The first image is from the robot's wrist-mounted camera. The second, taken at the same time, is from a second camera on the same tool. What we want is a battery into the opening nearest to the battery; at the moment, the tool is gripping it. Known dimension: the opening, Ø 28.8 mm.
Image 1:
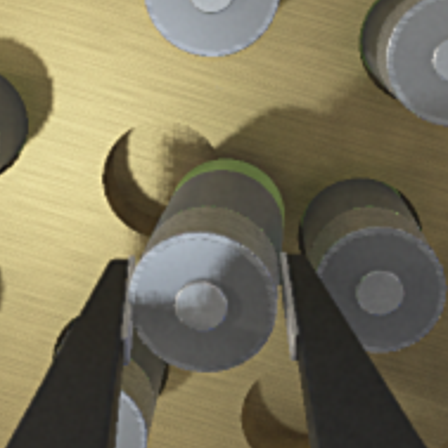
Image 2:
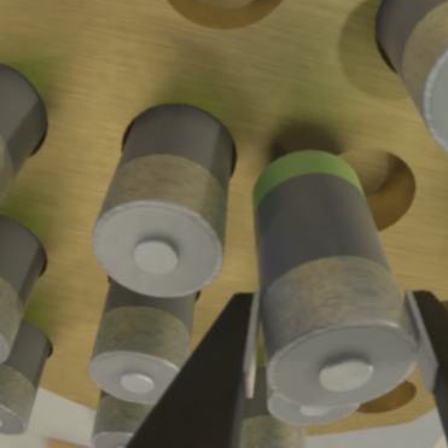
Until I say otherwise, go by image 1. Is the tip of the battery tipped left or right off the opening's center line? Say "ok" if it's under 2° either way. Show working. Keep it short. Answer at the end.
Tip at (227, 214)
50 mm back along its center line: (201, 304)
If it were straight, that would be at (217, 296)
The difference has a component of 13.5 px left
At about 5.82 px/mm, that's 13.5 / 5.82 = 2.3 mm
Its rear end leans asin(2.3 / 50) = 3° that way, so its tip points right
So: right

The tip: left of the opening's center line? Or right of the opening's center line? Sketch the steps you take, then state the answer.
Tip at (227, 214), opening at (162, 180)
Gap along the axis ≈ 7.4 mm
Pushed straight in, it lands at (228, 205)
Its miss has a component of 69.4 px right
Scale that way ≈ 4.26 px/mm
Offset = 69.4 / 4.26 = 16.3 mm
So: right

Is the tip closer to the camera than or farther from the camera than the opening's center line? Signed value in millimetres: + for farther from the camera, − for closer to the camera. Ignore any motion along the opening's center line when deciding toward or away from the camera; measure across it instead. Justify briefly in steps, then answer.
Image 1: tip at (227, 214), opening at (162, 180)
Image 2: tip at (306, 196), opening at (362, 195)
Let g be the gap along the axis, d the offset away from image 1's camera, and s the offset to the right in image 1
s ≈ 16.3 mm
In image 1 it looks 1.5 mm out along the axis: 0.27 g + 0.95 d - 0.14 s = 1.5
In image 2 it looks -3.1 mm out along the axis: 0.63 g - 0.66 d - 0.4 s = -3.1
Solving: g = 7.4 mm, d = 1.9 mm
So: 1.9

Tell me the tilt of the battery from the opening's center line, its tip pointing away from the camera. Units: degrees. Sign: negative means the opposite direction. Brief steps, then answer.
If it were straight, the battery would be seen about 16° from end-on
It's seen about 19° from end-on
Its rear end leans 19 - 16 = 3° farther from the camera, so its tip points closer to the camera
So: -3

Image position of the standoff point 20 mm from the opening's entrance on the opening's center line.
(153, 203)

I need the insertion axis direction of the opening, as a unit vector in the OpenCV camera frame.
[0.07, -0.14, 0.99]

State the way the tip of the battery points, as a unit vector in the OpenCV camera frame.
[0.13, -0.17, 0.98]

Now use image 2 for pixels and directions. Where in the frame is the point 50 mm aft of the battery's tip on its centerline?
(344, 371)

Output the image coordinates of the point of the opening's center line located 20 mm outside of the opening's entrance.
(375, 248)

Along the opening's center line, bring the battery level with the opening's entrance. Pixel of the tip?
(303, 178)
